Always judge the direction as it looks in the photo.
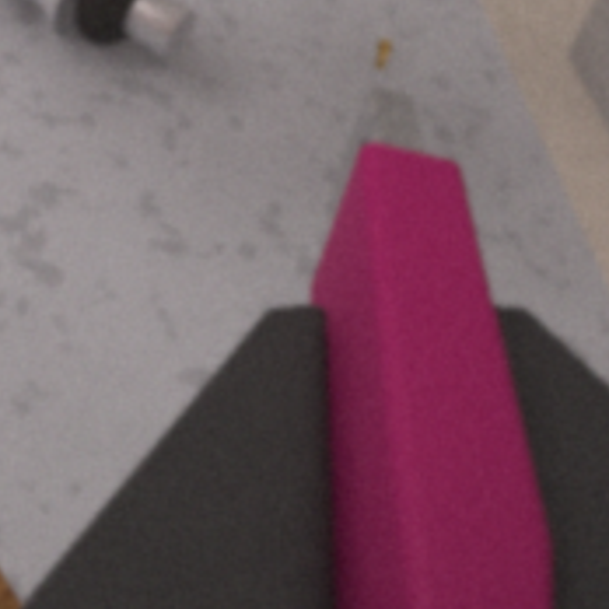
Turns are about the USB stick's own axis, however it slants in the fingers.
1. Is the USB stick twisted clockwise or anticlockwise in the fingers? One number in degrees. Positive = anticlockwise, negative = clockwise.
-16
